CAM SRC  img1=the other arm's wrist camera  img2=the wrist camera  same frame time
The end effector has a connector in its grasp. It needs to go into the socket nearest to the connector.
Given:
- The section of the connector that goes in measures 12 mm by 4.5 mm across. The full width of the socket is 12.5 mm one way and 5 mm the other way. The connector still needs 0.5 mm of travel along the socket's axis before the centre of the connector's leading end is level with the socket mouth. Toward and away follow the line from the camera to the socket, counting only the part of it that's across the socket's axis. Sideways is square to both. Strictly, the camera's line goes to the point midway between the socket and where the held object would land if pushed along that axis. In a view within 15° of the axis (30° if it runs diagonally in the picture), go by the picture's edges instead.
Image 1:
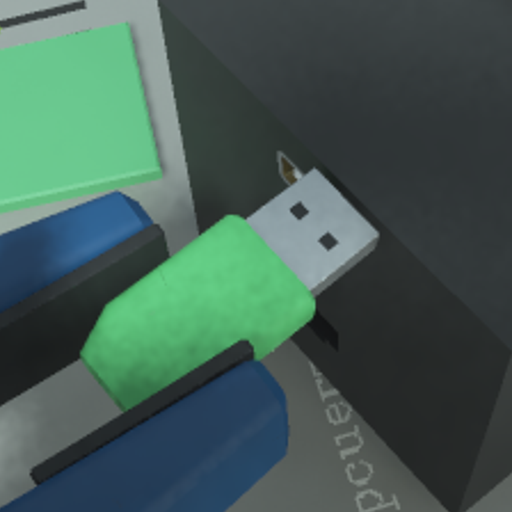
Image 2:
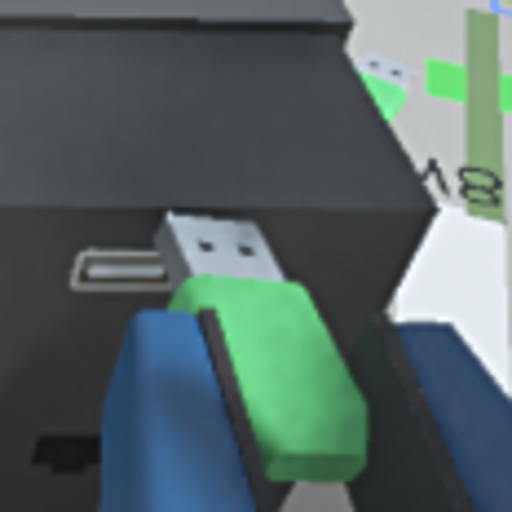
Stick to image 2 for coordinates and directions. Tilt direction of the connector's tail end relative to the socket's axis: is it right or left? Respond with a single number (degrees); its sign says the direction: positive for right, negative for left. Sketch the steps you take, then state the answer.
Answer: Tip at (203, 232)
30 mm back along its center line: (290, 414)
If it were straight, that would be at (273, 415)
The difference has a component of 15.9 px right
At about 9.99 px/mm, that's 15.9 / 9.99 = 1.6 mm
Its tail end leans asin(1.6 / 30) = 3° that way, so its tip points left
So: 3
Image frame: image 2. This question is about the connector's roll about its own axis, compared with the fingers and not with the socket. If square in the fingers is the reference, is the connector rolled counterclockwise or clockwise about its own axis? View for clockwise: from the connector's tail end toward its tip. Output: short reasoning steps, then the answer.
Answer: Across its tip, its midline runs from (158, 227) to (247, 237)
Square in the fingers, that would run from (156, 234) to (250, 231)
So it's rolled about 9° clockwise
So: clockwise
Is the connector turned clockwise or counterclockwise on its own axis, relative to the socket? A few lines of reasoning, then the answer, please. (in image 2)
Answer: Across its tip, its midline runs from (158, 227) to (247, 237)
Matched to the socket, that would run from (156, 234) to (250, 231)
So it's rolled about 9° clockwise
So: clockwise
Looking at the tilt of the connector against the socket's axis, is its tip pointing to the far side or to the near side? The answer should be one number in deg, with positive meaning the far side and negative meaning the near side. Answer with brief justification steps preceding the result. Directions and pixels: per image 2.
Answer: Tip at (203, 232)
30 mm back along its center line: (290, 414)
If it were straight, that would be at (273, 415)
The difference has a component of 4.6 px to the far side
At about 5.75 px/mm, that's 4.6 / 5.75 = 0.8 mm
Its tail end leans asin(0.8 / 30) = 2° that way, so its tip points to the near side
So: -2
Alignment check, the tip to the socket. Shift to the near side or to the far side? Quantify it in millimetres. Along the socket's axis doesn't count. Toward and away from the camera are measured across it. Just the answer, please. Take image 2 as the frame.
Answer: far side, 2.3 mm
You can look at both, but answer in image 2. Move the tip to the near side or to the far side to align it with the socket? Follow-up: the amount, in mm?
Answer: far side, 2.3 mm
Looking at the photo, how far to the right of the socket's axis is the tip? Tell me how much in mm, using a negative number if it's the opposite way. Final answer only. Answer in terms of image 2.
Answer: 9.9
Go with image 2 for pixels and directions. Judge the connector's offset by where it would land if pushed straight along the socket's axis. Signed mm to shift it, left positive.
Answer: 9.9 mm
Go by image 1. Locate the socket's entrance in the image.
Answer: (311, 194)
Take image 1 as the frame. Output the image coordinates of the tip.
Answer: (345, 207)
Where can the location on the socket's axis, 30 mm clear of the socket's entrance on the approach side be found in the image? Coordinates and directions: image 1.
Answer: (124, 320)
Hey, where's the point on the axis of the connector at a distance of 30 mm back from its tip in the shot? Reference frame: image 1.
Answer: (156, 353)
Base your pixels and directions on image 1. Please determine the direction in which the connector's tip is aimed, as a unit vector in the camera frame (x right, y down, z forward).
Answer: [0.75, -0.53, 0.39]
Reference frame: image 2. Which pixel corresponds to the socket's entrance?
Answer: (128, 270)
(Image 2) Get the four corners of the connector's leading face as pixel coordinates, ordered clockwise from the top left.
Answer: (166, 213), (255, 222), (239, 250), (151, 242)
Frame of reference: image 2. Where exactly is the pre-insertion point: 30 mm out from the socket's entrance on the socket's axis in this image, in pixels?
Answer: (184, 452)
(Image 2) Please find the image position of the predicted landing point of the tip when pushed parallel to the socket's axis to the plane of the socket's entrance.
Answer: (202, 229)
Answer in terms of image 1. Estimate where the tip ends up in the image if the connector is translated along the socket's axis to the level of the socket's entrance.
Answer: (349, 205)
